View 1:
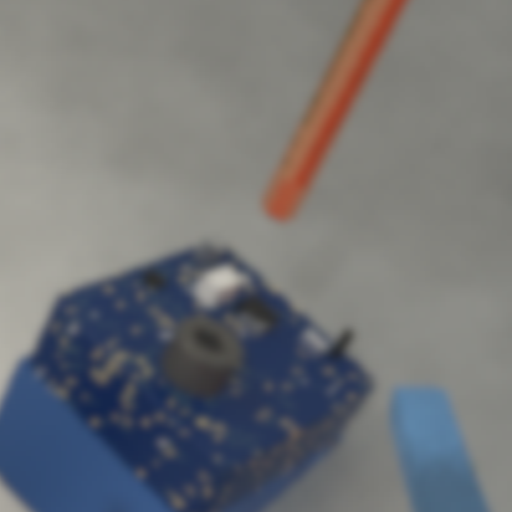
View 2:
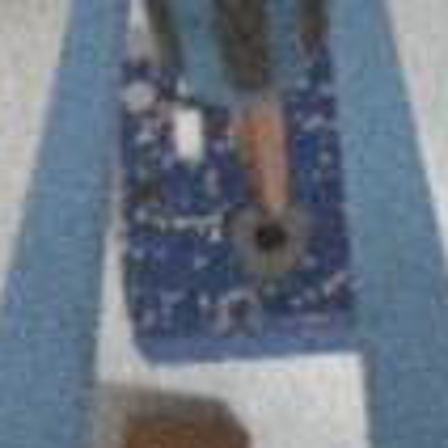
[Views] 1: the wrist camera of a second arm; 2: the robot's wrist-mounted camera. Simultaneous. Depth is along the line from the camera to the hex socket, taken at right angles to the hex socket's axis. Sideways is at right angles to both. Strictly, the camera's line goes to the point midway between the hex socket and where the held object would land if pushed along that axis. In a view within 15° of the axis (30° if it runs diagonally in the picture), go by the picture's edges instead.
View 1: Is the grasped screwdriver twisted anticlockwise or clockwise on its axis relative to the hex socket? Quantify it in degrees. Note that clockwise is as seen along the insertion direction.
Unclear from this view: probably between 24 deg clockwise and 4 deg anticlockwise. I'd look again from closer, or from another side.
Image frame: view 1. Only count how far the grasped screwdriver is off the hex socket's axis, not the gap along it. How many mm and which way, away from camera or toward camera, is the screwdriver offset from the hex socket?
4 mm toward the camera.
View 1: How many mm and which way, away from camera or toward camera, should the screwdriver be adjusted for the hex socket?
4 mm away from the camera.
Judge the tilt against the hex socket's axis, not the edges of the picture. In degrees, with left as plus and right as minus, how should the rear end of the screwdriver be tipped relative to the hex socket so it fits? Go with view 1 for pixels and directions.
-2°
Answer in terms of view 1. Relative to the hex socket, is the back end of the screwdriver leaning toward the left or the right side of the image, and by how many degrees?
Toward the left side, 2 degrees
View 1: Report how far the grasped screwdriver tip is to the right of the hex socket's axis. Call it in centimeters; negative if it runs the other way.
-0.2
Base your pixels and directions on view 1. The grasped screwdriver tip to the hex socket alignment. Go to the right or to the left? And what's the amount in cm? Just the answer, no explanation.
0.2 cm right
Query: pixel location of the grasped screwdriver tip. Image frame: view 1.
(276, 212)
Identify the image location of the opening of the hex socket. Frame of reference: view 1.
(211, 339)
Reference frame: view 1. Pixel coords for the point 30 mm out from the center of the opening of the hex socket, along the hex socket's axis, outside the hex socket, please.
(266, 244)
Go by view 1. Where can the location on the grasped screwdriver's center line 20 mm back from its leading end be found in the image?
(315, 135)
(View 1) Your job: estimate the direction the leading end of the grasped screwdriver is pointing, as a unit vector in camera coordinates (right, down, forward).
[-0.35, 0.71, 0.61]
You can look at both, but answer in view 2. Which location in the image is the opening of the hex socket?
(269, 234)
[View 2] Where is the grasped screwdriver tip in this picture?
(269, 198)
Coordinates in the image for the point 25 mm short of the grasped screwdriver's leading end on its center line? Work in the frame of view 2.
(262, 156)
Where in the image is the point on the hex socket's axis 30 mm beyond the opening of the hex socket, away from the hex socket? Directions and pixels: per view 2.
(268, 195)
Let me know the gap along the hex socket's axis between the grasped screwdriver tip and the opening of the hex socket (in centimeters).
4.0
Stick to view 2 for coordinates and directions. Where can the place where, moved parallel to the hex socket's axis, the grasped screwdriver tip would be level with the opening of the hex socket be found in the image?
(270, 250)
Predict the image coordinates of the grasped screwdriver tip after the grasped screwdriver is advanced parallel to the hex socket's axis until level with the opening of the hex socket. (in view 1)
(201, 343)
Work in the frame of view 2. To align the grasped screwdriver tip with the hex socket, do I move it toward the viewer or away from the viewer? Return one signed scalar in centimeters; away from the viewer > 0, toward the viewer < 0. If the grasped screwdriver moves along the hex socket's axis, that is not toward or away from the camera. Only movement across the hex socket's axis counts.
0.4
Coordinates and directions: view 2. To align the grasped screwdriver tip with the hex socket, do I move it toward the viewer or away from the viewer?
Away
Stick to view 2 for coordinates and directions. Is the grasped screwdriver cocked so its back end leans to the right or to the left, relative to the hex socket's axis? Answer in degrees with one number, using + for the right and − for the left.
-3
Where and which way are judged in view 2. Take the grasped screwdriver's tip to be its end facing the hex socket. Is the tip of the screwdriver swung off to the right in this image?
Yes.
